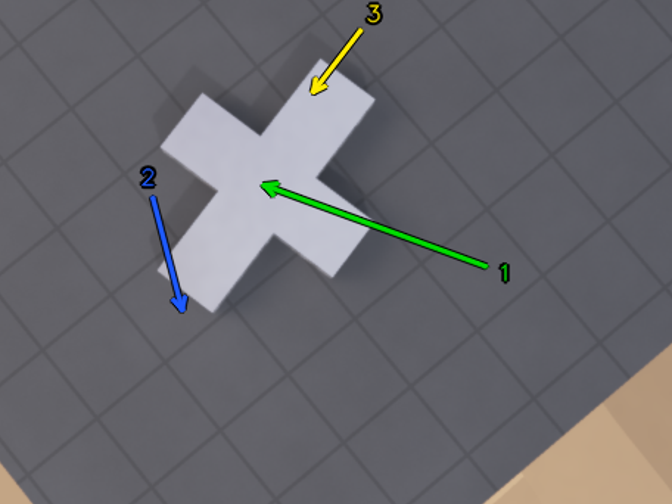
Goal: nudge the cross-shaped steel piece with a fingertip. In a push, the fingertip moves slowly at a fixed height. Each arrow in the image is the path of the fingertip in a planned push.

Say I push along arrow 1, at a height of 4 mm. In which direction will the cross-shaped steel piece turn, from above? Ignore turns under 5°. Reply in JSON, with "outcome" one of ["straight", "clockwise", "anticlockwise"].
{"outcome": "straight"}
